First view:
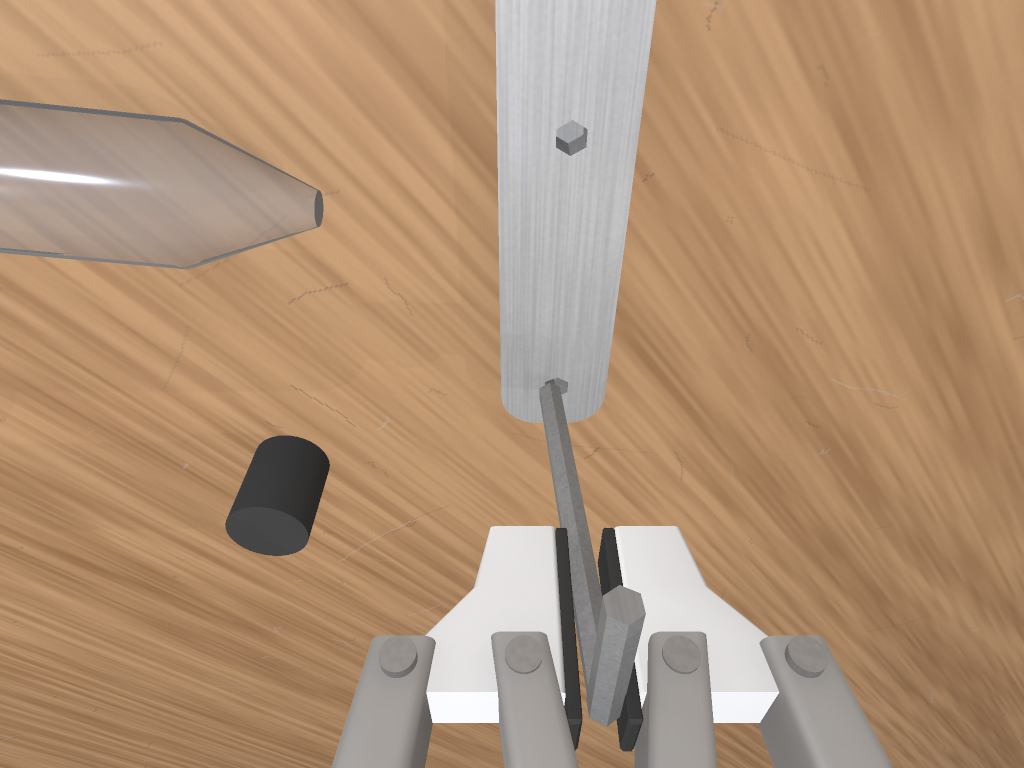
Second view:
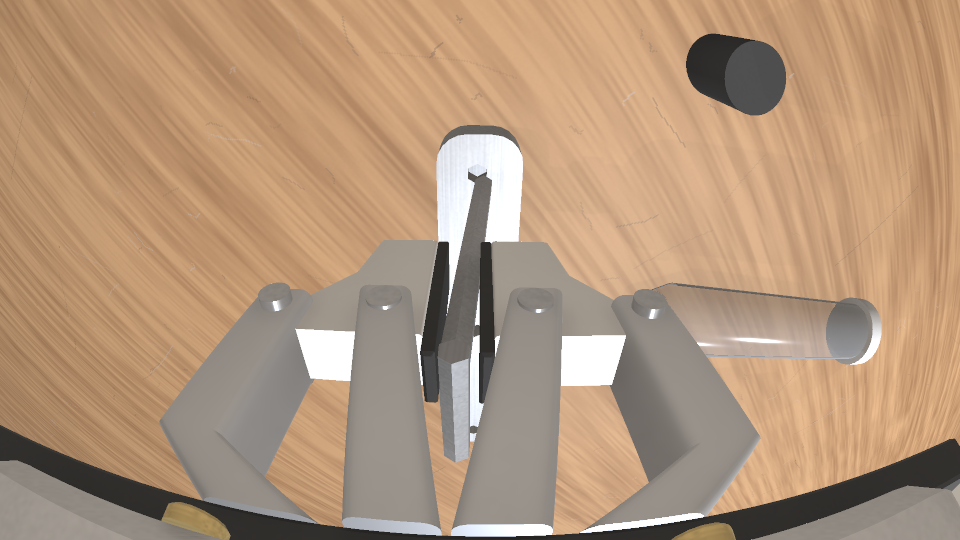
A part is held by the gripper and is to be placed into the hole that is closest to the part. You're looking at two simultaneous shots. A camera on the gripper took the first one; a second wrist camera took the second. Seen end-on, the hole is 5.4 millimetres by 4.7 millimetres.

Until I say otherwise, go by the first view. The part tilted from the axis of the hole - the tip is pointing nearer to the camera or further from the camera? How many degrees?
further, 1°
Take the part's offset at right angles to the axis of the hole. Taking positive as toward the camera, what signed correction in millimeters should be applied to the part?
-2 mm
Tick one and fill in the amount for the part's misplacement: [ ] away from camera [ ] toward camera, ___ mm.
Toward camera, 2 mm
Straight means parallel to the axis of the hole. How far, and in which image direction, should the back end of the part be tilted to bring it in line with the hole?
4° to the left
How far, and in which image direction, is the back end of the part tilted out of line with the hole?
4° to the right
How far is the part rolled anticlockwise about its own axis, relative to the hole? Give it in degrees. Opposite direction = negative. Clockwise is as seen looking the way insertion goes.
0
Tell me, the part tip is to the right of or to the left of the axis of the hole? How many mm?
left, 1 mm
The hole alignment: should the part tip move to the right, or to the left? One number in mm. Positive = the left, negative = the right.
-1
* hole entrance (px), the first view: (556, 387)
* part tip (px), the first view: (549, 391)
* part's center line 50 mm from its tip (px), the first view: (591, 625)
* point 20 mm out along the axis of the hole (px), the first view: (562, 460)
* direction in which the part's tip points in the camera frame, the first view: [-0.07, -0.63, 0.78]
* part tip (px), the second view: (483, 183)
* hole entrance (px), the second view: (477, 173)
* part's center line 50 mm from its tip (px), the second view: (461, 315)
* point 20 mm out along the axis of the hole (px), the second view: (476, 206)
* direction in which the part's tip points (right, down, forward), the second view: [0.07, -0.55, 0.83]
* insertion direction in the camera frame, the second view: [0.00, -0.53, 0.85]
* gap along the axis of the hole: 3 mm
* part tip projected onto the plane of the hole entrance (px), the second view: (483, 179)
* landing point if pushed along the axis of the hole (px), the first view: (548, 381)
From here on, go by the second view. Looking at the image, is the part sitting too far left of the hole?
No
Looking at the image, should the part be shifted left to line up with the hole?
Yes
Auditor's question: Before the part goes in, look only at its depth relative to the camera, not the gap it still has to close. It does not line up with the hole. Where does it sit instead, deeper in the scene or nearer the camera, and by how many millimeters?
Deeper in the scene, 1 mm
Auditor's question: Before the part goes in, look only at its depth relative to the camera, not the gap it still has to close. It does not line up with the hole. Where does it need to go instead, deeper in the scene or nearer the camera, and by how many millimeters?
Nearer the camera, 1 mm
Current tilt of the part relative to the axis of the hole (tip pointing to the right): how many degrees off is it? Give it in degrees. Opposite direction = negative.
4
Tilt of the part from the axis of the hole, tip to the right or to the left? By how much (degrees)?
right, 4°
